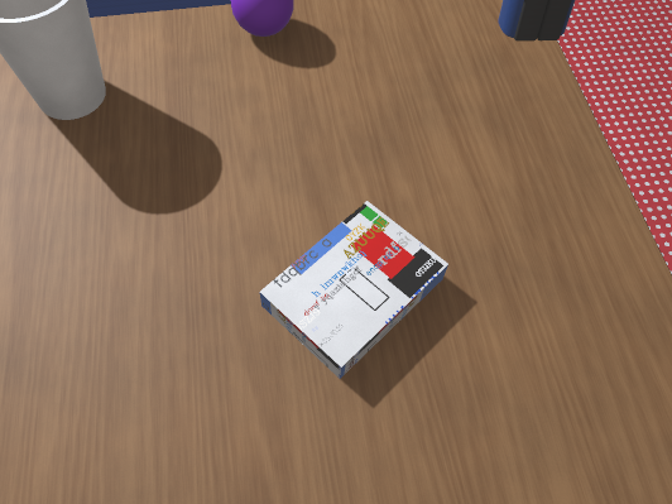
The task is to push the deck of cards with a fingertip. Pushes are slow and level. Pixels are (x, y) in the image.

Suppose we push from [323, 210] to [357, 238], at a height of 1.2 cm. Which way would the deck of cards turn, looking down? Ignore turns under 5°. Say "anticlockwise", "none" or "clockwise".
clockwise
